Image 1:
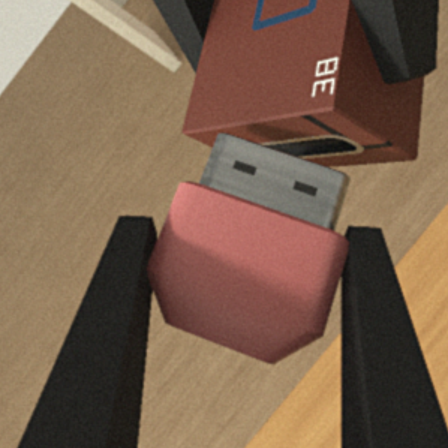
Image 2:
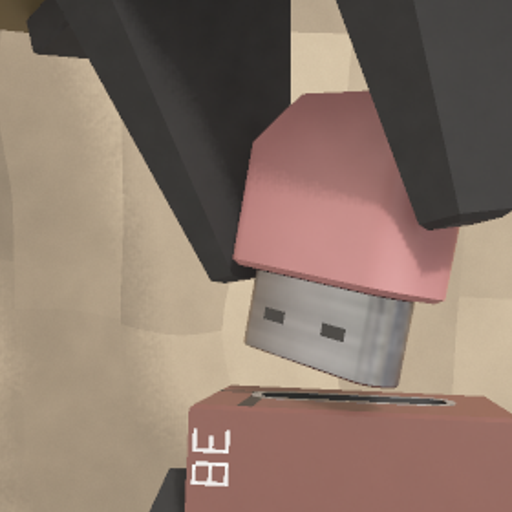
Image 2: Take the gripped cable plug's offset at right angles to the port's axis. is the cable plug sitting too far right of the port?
no
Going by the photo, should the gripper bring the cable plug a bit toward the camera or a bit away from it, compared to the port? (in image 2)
A bit away from the camera, 8 mm.
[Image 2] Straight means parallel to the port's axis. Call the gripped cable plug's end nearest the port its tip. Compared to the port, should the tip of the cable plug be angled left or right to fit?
Right.
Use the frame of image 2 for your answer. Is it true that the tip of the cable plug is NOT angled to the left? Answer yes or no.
no
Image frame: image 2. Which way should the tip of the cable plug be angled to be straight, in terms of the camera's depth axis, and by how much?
Toward the camera, 4°
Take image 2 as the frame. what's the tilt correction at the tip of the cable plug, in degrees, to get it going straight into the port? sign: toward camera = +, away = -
+4°
